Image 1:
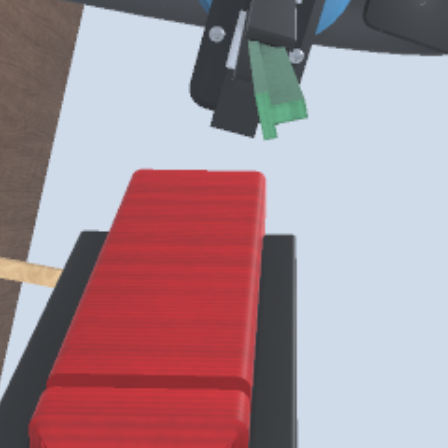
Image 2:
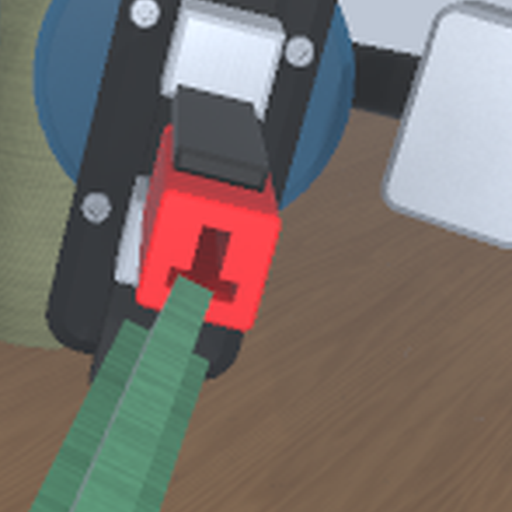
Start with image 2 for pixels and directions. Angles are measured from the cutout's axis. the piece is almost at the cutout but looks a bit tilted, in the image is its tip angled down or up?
its tip is angled up.
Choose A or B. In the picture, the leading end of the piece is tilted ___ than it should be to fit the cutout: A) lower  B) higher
B
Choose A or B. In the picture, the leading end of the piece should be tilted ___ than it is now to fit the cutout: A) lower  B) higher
A
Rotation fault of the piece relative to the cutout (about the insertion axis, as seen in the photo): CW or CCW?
CW
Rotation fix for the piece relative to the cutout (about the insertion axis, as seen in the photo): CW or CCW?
CCW
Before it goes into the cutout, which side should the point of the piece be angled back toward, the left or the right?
It should be angled back toward the left.
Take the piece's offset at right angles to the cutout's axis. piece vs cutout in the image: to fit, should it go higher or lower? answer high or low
low
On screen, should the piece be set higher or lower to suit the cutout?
lower
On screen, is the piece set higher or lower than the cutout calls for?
higher
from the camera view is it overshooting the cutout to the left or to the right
to the left
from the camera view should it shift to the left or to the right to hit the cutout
to the right
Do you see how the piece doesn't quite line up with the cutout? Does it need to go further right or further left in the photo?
It needs to go further right.
